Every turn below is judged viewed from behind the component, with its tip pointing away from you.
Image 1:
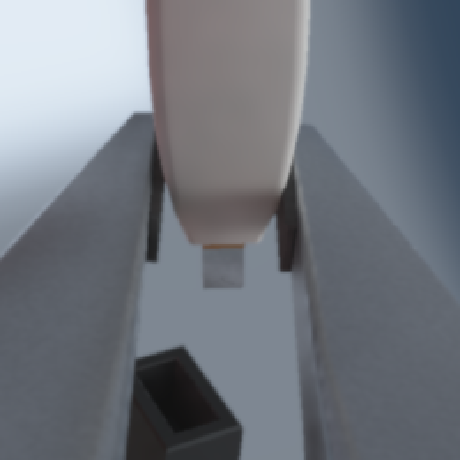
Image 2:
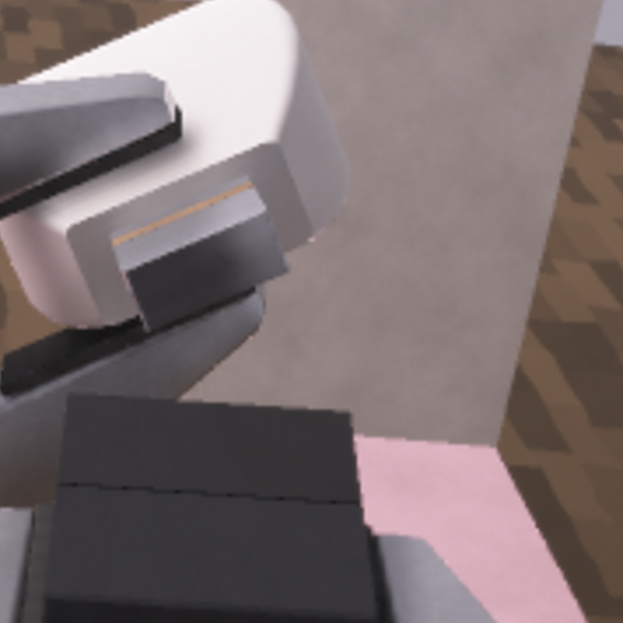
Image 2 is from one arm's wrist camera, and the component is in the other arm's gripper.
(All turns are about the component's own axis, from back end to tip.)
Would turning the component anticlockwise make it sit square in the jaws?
no
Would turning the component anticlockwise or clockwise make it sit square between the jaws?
clockwise
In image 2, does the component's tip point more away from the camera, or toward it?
toward
